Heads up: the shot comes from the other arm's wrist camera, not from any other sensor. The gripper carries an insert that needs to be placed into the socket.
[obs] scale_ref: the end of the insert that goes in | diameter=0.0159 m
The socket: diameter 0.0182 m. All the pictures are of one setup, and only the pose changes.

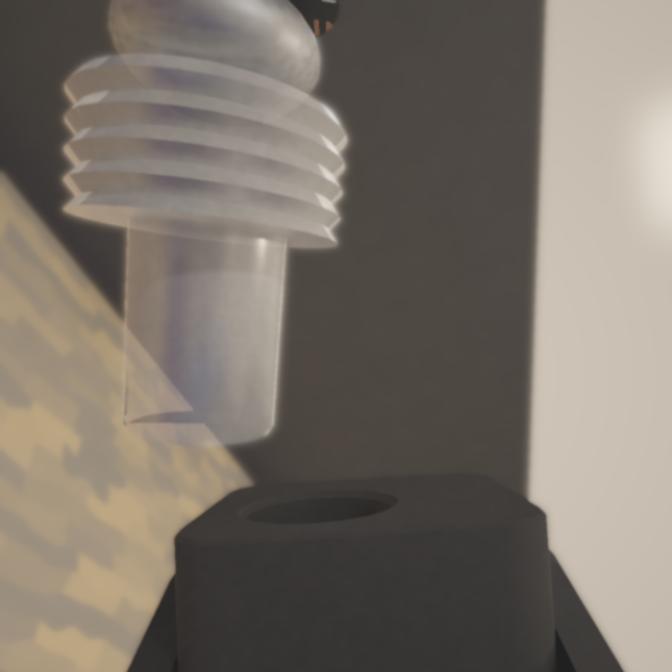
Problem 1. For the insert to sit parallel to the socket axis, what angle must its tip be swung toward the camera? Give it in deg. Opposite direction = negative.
12

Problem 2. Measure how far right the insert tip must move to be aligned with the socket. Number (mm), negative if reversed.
13.3

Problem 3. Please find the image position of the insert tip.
(200, 426)

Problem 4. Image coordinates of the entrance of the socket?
(319, 504)

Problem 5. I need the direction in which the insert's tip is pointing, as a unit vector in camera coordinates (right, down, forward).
[-0.10, 0.99, 0.14]

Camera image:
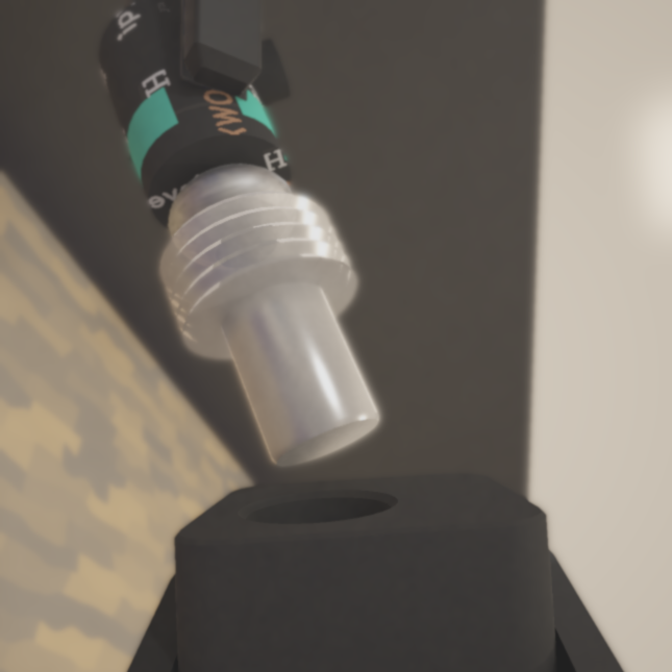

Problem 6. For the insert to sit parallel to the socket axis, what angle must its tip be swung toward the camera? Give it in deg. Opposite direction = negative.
-17

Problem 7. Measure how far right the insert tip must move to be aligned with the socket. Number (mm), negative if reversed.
-1.6

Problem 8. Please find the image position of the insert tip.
(328, 443)

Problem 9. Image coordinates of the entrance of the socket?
(319, 504)

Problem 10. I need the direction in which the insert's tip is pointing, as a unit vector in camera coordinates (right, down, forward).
[0.40, 0.87, -0.28]
